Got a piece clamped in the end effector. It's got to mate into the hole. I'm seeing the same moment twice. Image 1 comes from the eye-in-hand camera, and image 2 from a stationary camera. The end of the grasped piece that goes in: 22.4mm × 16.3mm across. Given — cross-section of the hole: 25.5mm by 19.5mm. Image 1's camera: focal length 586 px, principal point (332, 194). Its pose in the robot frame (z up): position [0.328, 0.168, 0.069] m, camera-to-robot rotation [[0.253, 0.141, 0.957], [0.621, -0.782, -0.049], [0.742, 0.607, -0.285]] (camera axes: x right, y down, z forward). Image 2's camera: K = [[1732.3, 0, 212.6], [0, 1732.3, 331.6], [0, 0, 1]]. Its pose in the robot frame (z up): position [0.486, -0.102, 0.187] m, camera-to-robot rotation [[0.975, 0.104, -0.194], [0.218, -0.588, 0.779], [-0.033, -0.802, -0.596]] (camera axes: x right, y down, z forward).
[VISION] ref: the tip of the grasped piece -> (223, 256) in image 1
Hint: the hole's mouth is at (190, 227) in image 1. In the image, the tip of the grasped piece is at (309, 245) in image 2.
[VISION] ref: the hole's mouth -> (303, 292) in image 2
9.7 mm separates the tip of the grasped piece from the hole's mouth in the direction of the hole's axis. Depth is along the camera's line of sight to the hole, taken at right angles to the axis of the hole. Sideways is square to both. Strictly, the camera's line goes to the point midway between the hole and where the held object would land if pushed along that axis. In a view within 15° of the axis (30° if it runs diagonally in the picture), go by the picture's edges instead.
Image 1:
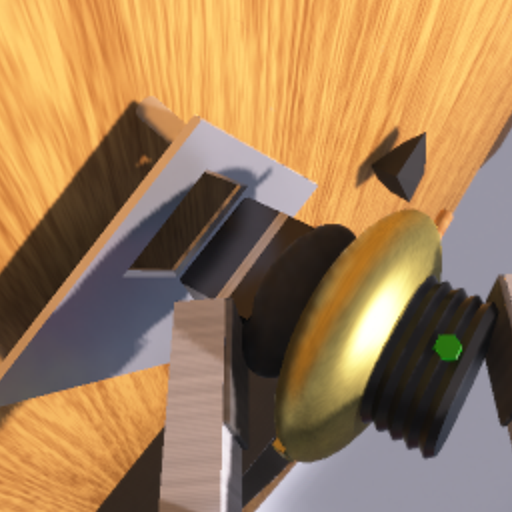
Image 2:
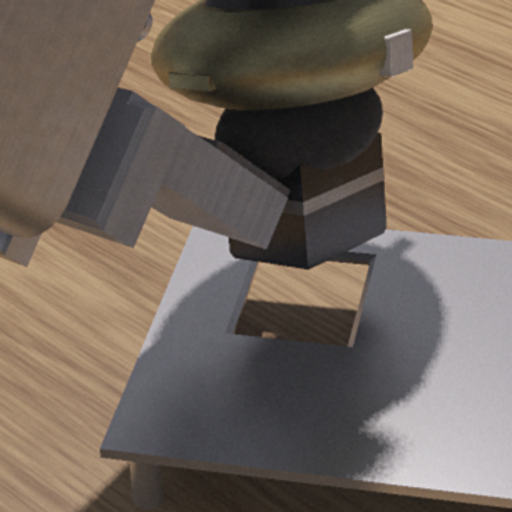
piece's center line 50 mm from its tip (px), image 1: (437, 366)
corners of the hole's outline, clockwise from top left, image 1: (205, 173), (244, 188), (177, 274), (128, 273)
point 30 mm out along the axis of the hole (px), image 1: (290, 320)
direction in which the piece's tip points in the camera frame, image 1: [-0.84, -0.36, 0.40]
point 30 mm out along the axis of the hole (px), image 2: (302, 140)
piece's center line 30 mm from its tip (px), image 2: (296, 69)
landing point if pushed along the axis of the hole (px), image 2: (309, 292)
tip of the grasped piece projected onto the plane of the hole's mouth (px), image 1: (193, 227)

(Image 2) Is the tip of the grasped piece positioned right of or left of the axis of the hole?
right

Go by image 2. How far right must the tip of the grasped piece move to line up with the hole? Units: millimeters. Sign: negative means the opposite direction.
-1

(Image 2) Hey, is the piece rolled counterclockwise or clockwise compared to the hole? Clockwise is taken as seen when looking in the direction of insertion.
clockwise

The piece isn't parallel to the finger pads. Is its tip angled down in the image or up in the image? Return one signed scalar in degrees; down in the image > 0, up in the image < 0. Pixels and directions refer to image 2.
53

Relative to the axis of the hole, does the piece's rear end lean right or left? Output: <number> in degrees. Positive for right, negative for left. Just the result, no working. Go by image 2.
-4

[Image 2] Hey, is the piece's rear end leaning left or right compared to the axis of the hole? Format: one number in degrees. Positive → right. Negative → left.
-4

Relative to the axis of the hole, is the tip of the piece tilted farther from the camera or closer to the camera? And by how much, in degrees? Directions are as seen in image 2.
closer, 16°

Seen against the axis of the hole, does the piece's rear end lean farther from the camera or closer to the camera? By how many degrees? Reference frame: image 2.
farther, 16°

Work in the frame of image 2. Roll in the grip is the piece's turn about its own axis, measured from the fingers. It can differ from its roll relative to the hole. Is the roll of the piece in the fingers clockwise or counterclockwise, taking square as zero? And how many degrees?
counterclockwise, 11°

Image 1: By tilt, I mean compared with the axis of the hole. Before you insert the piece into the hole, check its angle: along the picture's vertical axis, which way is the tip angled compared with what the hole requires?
Down
